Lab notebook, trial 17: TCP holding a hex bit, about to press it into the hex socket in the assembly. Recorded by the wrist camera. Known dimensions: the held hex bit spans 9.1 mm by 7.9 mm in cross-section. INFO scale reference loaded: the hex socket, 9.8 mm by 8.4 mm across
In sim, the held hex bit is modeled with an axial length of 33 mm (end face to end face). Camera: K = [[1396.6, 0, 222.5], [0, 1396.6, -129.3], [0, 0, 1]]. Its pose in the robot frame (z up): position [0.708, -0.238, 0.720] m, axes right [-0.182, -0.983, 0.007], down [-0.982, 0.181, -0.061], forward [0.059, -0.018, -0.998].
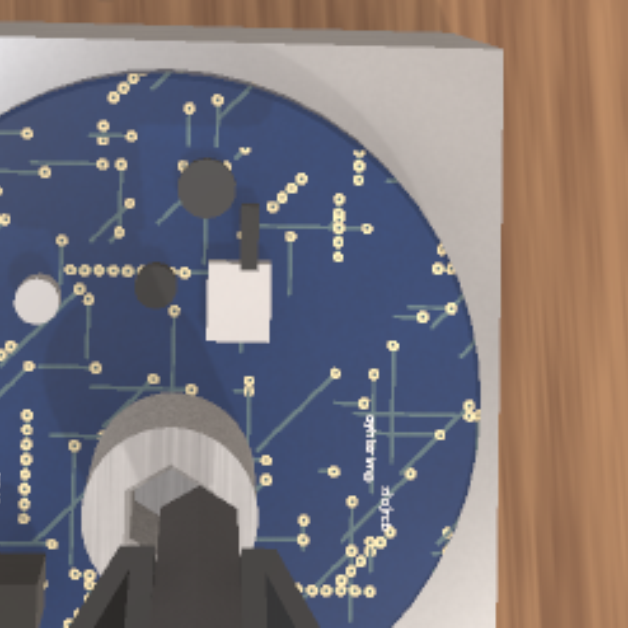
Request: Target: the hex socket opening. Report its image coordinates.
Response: [169, 517]
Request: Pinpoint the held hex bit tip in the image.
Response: [198, 528]
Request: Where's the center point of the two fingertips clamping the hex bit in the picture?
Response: [197, 577]
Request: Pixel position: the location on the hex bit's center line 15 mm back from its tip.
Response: [196, 593]
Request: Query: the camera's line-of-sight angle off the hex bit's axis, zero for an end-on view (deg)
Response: 21
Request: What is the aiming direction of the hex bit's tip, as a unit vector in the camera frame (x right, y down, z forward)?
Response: [-0.01, 0.07, 1.00]
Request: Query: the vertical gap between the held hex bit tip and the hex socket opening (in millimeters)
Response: 4.7
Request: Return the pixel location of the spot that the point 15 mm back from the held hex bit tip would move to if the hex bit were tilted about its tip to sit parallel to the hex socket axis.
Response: [197, 594]
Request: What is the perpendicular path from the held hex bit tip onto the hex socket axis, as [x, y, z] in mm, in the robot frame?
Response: [-0.2, 3.2, 0.0]
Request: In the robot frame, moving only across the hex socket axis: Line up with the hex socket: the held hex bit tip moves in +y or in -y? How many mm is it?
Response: 3.2 mm +y
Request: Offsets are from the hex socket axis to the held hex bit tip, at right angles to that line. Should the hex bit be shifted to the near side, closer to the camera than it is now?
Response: No
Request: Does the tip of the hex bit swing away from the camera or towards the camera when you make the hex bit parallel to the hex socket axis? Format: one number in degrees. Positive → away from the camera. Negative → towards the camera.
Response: 0
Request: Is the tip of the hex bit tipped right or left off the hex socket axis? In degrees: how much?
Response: 0°
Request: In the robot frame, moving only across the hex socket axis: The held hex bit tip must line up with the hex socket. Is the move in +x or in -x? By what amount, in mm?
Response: 0.2 mm -x
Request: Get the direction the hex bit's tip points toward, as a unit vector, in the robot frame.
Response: [0.00, 0.00, -1.00]
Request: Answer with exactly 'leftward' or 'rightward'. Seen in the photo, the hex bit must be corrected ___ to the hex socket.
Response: leftward
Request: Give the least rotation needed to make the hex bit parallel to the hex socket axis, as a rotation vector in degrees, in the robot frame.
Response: [0, 0, 0]
